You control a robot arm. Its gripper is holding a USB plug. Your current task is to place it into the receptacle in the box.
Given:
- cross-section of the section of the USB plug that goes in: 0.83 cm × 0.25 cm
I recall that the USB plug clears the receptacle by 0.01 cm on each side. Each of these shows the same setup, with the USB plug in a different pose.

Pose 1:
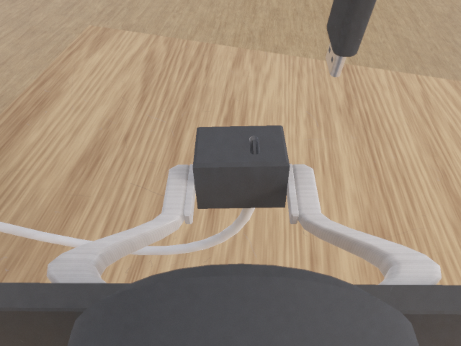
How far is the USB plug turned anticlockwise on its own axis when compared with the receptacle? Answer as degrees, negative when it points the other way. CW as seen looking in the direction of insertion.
0

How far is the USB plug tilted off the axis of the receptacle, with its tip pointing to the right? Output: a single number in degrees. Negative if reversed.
-5

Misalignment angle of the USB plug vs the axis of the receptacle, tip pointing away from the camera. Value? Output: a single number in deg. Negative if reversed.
9
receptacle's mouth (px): x=254, y=145

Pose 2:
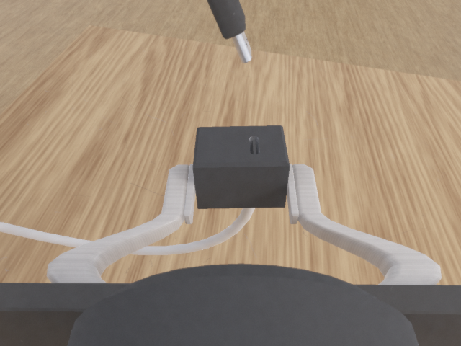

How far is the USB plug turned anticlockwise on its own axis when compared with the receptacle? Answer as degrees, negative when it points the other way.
0

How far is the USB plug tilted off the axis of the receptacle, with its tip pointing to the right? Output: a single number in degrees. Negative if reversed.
22

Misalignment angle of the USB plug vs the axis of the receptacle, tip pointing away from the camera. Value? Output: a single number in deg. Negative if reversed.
-5
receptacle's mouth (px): x=254, y=145

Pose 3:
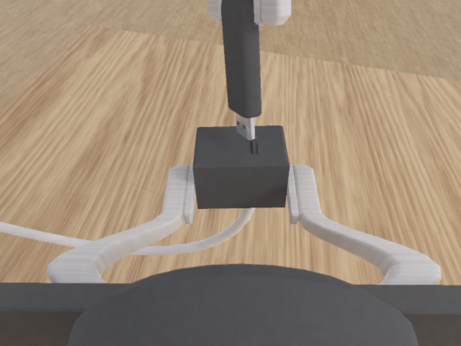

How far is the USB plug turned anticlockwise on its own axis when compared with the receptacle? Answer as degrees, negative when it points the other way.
26

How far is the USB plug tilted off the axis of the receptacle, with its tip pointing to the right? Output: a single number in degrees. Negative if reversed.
3

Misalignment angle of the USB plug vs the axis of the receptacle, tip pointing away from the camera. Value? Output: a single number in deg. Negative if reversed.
-14
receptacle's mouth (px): x=254, y=145

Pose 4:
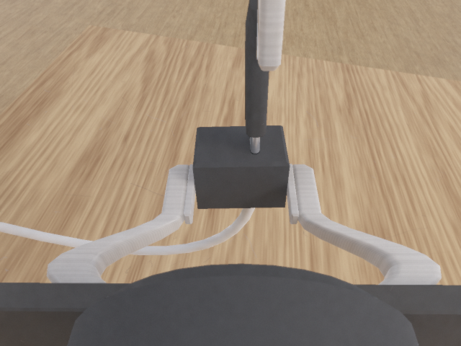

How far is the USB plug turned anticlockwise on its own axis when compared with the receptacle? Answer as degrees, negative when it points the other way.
0

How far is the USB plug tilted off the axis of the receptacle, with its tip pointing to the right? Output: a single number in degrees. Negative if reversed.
0

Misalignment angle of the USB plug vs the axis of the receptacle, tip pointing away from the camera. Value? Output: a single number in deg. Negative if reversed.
0

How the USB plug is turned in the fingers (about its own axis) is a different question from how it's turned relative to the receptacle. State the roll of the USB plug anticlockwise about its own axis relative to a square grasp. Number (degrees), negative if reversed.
0
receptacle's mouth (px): x=254, y=145

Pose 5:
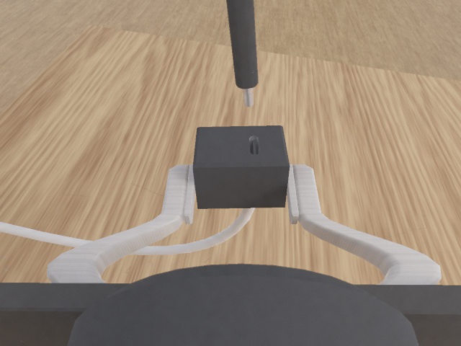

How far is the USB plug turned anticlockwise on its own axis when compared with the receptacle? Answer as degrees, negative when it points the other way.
1

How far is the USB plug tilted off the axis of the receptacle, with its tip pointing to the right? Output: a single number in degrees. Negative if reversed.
4

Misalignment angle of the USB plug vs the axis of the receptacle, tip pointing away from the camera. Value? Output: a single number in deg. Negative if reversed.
6
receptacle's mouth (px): x=254, y=145

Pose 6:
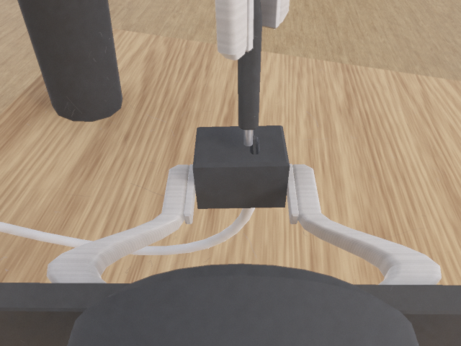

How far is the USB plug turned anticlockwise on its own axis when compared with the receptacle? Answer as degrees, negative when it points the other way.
-4

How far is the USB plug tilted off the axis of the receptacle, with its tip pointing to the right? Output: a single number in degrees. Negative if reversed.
0

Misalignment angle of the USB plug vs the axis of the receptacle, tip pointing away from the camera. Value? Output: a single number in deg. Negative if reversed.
0
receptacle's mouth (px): x=254, y=145

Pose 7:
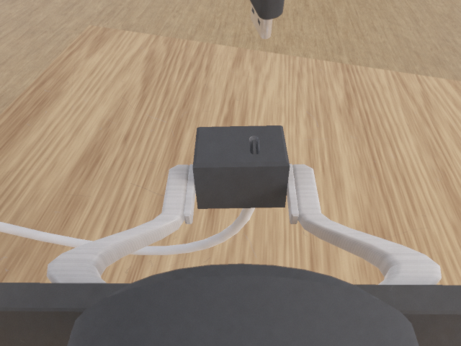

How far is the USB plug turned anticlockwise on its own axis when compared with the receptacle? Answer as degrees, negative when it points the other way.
19

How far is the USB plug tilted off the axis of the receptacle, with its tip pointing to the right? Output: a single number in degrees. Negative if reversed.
-2

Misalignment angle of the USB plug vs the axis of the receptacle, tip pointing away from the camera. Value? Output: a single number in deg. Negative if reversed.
20
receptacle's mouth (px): x=254, y=145

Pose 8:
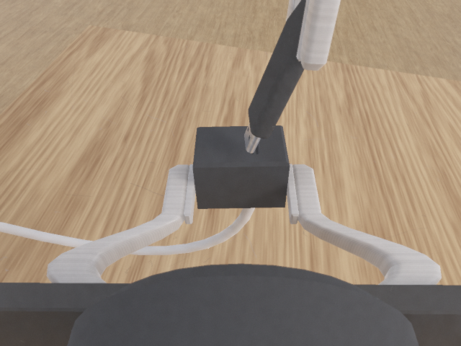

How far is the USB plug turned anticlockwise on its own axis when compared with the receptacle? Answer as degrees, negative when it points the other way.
3

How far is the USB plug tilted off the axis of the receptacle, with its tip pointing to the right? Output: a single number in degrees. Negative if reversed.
-20

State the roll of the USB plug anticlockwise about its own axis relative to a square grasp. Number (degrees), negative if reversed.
4
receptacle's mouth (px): x=254, y=145
